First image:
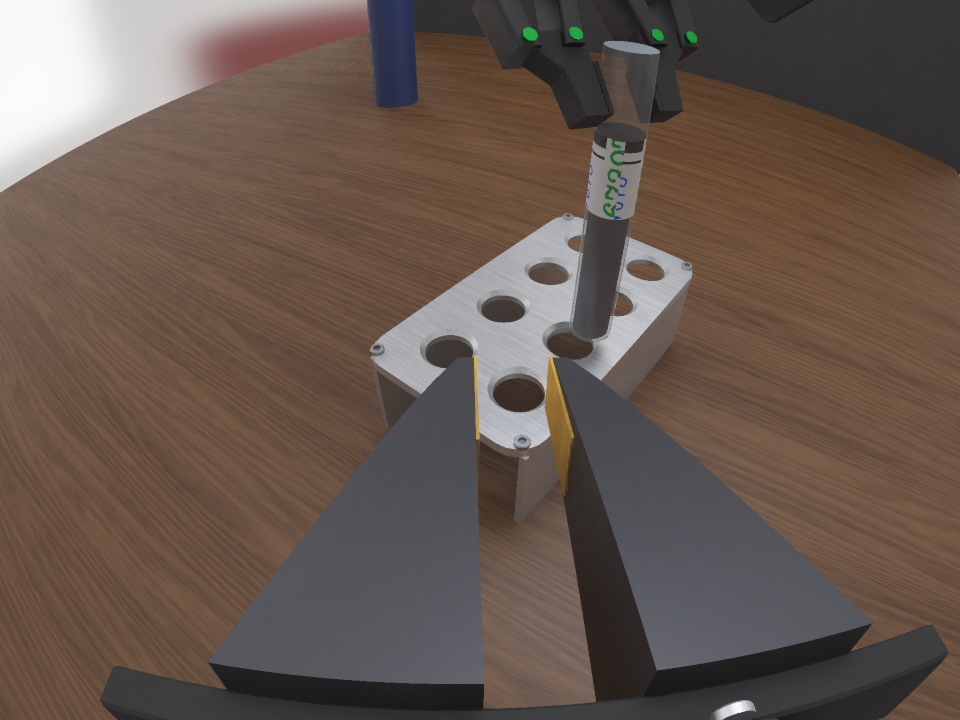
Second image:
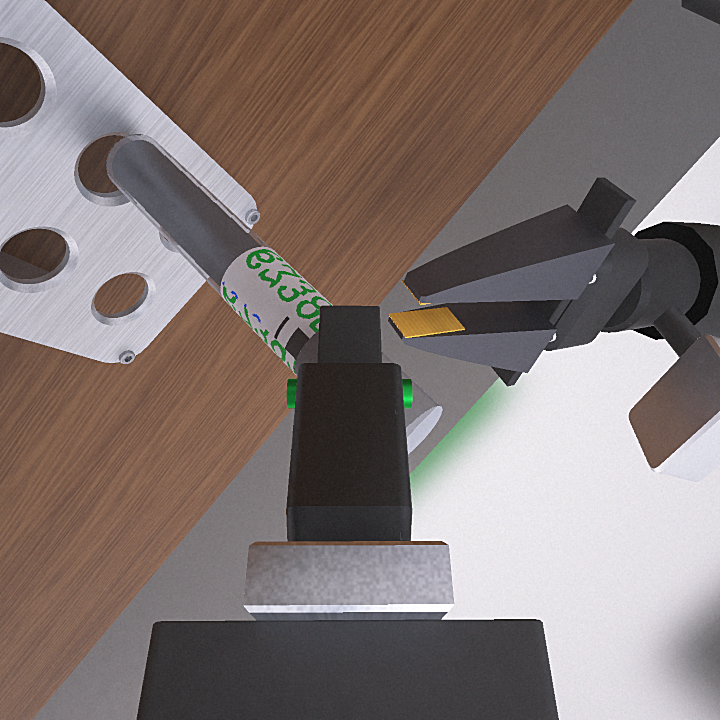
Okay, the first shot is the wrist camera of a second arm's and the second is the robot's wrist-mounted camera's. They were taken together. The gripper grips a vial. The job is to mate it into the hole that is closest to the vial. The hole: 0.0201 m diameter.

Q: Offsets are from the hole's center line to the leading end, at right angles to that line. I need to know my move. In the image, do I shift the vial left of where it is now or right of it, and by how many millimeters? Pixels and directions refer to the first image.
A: Left of it, 7.1 mm
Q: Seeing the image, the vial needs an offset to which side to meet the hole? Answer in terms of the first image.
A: The left
